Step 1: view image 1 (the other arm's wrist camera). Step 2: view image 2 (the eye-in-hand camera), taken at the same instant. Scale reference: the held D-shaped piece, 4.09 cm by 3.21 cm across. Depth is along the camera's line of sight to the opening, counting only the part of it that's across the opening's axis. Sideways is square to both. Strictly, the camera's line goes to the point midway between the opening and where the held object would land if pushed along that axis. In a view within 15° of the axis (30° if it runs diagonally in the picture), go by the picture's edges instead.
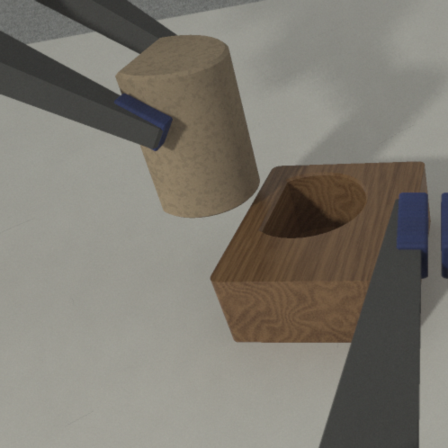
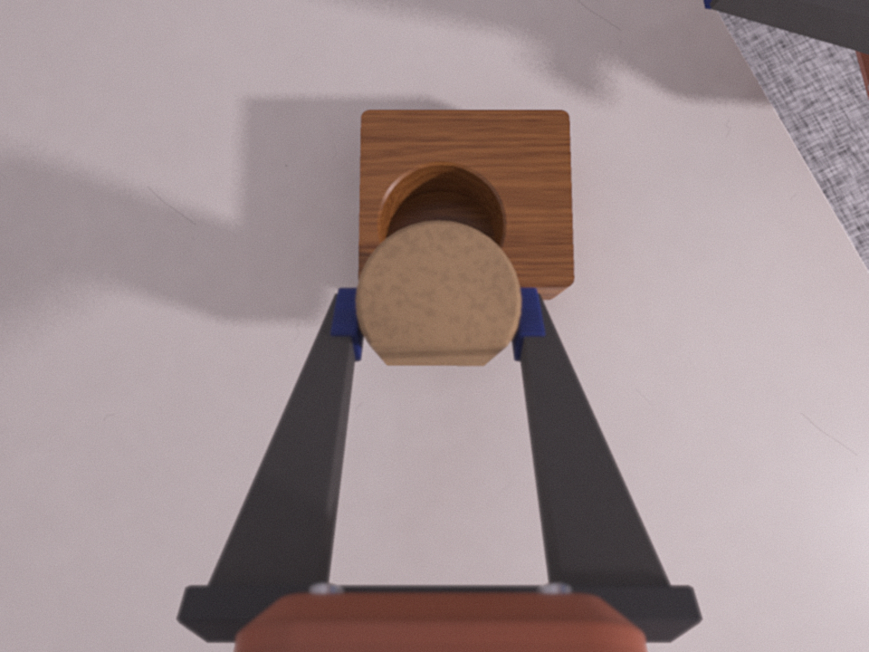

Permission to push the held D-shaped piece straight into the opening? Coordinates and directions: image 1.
Not yet. Tilt the held D-shaped piece's rear end 2° to the left, pivoting on its lower end. Move the held D-shaped piece 36.0 mm to the right and 20.1 mm toward the viewer. Then push it straight in.

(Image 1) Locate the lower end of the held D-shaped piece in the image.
(209, 190)

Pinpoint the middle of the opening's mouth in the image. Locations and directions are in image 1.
(308, 202)

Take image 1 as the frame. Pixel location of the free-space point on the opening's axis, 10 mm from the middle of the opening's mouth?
(303, 181)

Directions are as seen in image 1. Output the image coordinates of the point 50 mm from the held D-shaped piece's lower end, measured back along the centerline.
(174, 73)

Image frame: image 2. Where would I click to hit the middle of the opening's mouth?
(441, 223)

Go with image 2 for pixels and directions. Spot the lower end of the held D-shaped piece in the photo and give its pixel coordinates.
(435, 333)

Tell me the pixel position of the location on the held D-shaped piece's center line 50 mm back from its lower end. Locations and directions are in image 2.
(438, 304)

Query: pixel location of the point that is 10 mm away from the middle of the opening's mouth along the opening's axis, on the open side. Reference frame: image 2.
(442, 215)

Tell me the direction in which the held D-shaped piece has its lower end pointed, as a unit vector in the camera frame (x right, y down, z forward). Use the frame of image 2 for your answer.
[-0.01, 0.16, 0.99]

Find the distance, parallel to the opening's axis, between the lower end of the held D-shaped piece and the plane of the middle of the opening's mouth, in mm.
5.5 mm

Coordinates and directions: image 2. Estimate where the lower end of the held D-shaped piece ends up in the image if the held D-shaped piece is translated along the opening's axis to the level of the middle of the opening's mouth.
(435, 334)

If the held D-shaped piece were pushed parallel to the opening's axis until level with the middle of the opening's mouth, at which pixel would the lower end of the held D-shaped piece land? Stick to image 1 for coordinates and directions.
(213, 201)

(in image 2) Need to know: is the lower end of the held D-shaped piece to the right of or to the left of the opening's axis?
Left

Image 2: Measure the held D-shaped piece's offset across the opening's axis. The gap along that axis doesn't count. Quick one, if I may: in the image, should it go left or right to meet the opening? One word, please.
right
